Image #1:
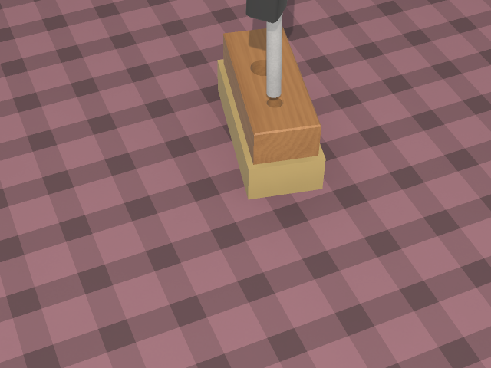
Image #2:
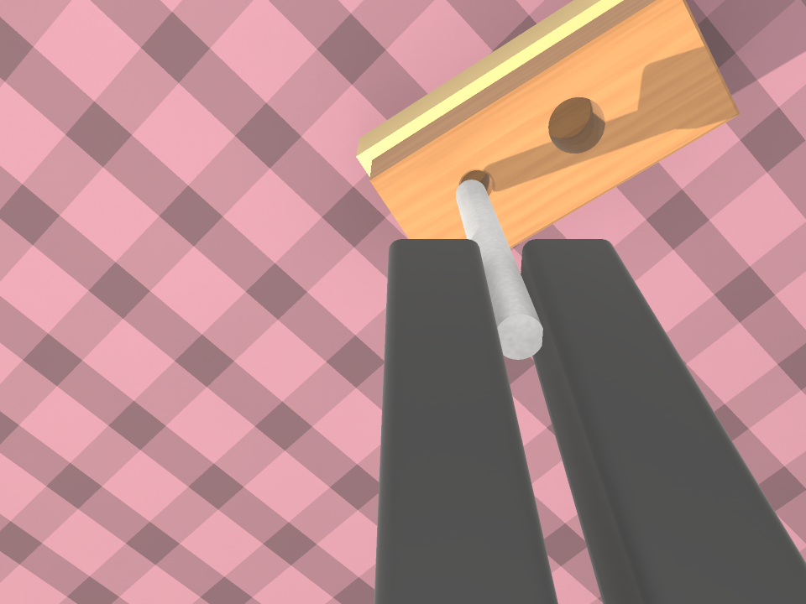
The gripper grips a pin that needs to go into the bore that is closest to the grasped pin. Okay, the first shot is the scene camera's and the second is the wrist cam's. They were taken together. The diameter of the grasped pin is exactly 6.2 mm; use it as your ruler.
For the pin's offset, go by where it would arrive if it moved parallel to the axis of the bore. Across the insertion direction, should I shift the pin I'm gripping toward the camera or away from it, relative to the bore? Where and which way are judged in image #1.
I should shift it away from the camera.
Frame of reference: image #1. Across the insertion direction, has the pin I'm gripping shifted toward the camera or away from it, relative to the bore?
It has shifted toward the camera.
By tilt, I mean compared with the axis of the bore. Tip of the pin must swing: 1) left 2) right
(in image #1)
1
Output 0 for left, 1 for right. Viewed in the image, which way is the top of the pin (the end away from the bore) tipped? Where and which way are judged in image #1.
0
